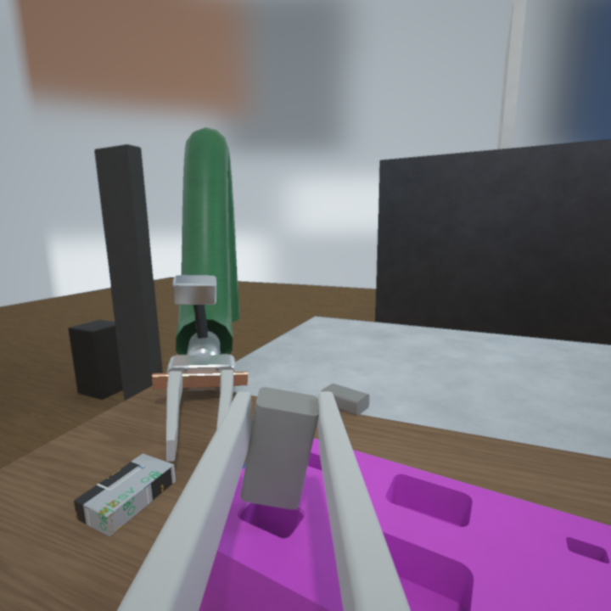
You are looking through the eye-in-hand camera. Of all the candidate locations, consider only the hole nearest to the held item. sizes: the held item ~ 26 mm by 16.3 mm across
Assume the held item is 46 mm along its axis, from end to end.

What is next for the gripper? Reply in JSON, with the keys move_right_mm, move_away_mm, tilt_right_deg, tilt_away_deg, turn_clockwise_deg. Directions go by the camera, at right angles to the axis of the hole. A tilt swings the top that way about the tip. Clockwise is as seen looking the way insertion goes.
{"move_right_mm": -0.2, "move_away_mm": -0.1, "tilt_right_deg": -11, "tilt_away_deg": 4, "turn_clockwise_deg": 28}

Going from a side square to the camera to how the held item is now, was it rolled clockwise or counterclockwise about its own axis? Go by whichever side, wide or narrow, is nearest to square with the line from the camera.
counterclockwise

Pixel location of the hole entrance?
(271, 513)

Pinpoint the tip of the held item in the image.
(270, 491)

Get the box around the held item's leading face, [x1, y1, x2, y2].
[238, 473, 299, 510]

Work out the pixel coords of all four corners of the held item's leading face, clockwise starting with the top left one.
(244, 473), (299, 483), (299, 510), (238, 500)

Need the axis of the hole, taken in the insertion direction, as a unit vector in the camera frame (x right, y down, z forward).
[0.02, 0.98, 0.20]

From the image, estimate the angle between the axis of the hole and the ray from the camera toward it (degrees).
49 degrees

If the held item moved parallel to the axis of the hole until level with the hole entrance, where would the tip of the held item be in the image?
(271, 513)

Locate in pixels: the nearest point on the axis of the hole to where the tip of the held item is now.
(270, 491)
